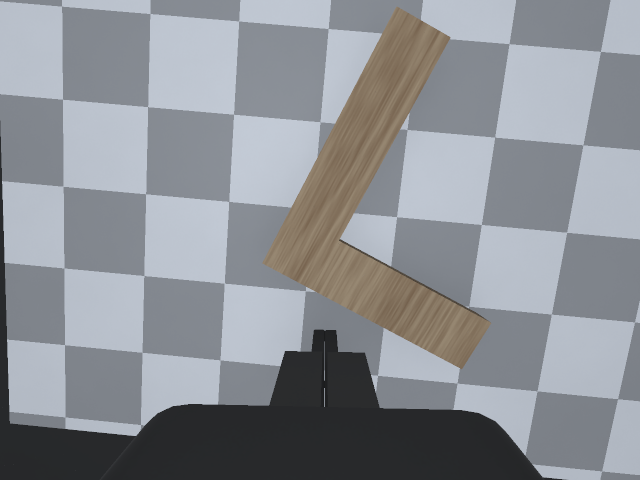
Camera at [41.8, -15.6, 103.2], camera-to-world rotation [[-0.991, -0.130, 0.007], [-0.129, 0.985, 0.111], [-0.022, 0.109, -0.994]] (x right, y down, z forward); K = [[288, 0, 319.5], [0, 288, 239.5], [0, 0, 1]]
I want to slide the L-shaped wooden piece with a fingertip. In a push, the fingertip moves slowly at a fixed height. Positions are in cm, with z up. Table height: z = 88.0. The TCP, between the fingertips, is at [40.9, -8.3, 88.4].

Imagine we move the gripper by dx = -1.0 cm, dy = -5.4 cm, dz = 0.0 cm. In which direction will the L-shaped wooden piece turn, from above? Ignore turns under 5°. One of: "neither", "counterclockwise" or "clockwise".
neither
